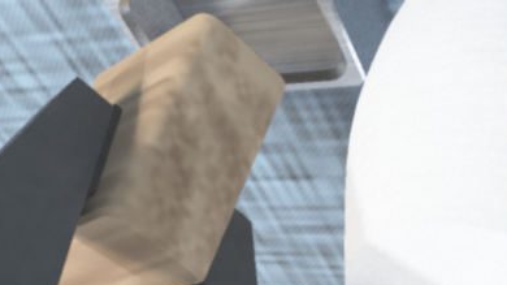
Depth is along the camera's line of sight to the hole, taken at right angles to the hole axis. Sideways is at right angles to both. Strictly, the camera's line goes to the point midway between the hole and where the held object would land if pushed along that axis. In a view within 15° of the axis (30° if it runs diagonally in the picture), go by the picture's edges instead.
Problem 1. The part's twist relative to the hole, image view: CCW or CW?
CCW

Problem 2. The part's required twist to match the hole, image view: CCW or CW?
CW

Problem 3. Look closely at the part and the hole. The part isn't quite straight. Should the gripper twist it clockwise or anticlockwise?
clockwise

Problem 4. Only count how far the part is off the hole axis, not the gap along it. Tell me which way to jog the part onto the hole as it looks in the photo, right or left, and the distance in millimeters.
Right, 3.1 millimeters

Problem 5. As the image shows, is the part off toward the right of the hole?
No

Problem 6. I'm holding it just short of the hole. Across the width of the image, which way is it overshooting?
To the left.

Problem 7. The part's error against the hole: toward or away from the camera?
Away

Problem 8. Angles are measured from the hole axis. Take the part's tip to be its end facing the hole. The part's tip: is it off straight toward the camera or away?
Toward, by 2.7°.
